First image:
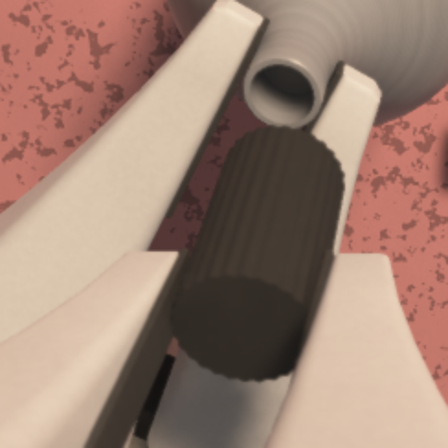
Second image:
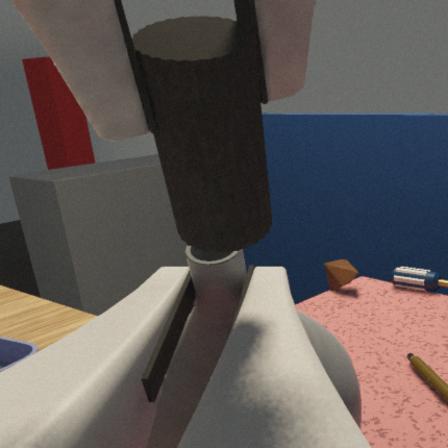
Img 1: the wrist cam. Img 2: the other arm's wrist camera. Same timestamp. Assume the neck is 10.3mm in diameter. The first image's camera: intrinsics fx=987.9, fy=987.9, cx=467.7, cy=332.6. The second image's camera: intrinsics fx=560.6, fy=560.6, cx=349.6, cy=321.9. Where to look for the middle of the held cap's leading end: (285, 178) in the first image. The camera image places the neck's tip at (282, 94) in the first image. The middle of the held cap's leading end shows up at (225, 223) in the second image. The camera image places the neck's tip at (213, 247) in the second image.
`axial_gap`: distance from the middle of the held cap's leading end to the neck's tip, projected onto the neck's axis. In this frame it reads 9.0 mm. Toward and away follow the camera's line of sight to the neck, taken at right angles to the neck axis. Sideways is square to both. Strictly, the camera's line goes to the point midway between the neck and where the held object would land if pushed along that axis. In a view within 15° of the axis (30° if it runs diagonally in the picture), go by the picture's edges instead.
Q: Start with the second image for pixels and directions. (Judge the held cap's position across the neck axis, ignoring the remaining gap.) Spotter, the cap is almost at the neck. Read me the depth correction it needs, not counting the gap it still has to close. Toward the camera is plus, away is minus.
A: -7 mm
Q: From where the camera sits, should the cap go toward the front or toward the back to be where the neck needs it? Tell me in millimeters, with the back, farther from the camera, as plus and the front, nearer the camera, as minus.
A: +7 mm
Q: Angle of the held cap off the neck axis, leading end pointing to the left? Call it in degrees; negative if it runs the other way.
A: +1
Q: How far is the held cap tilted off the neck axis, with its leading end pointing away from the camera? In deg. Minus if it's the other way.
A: +3
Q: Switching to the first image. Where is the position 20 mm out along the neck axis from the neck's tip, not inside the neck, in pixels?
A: (253, 172)
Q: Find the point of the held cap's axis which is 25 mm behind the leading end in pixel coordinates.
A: (250, 304)
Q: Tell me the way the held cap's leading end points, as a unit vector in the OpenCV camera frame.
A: [0.01, -0.67, 0.74]
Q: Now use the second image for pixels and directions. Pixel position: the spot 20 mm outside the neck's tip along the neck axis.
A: (190, 145)
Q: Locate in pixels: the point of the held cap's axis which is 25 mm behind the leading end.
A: (199, 70)
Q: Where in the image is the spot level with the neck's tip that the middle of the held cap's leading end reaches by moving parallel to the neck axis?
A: (233, 266)
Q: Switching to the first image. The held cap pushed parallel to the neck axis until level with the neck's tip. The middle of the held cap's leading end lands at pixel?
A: (296, 143)
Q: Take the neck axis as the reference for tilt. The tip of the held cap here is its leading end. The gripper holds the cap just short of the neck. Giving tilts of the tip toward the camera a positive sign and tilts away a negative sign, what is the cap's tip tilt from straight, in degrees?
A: +2°
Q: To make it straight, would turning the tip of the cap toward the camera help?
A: No
